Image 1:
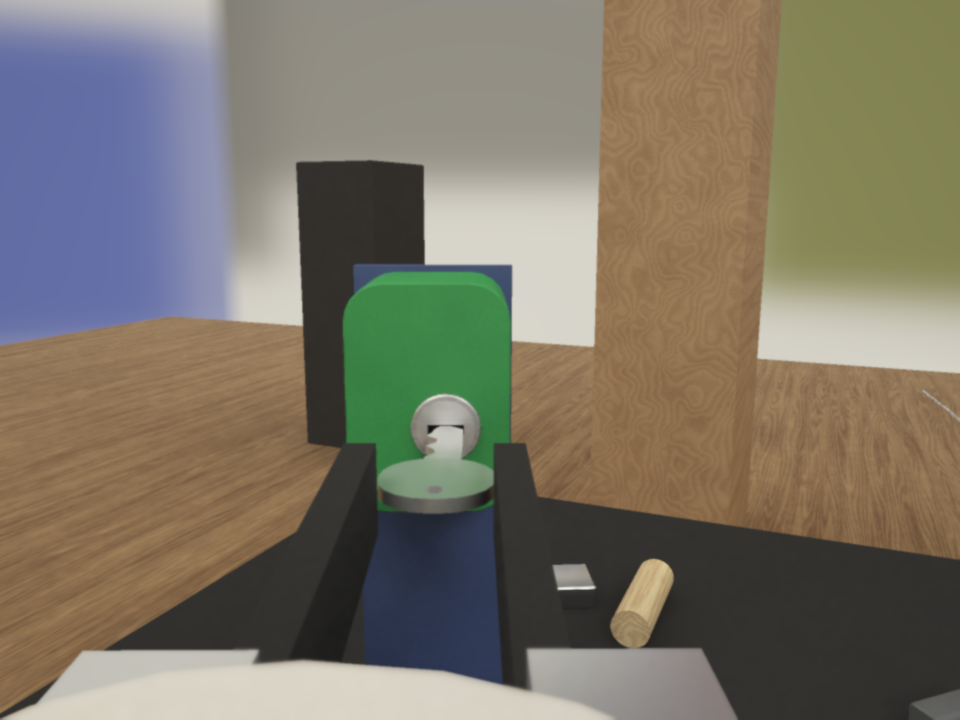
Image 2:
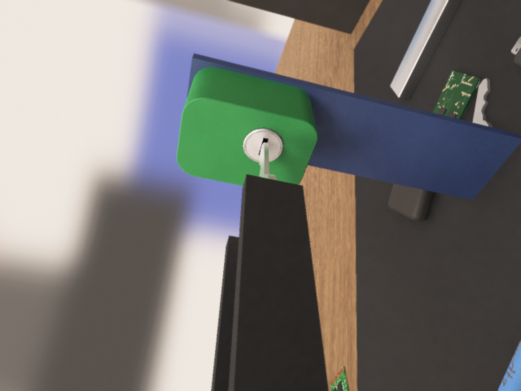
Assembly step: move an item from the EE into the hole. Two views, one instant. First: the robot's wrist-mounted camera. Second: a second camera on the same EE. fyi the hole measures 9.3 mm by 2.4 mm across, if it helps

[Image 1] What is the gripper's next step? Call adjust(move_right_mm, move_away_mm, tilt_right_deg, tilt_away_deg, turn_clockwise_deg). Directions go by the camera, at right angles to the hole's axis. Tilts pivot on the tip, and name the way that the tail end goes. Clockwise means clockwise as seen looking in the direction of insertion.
adjust(0.0, -0.1, 0, 0, 0)
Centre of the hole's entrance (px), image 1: (445, 429)
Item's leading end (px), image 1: (445, 429)
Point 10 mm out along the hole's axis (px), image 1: (444, 440)
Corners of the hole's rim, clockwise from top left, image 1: (427, 424), (464, 424), (464, 433), (427, 433)
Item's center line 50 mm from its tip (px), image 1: (433, 504)
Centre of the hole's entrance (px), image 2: (263, 146)
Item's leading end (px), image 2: (263, 147)
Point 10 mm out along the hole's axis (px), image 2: (263, 160)
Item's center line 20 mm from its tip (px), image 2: (263, 175)
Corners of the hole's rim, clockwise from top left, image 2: (263, 137), (268, 138), (263, 155), (258, 154)
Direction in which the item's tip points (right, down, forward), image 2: [0.00, -0.66, 0.75]
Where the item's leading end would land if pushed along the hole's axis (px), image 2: (263, 147)
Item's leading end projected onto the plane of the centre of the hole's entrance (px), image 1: (445, 429)
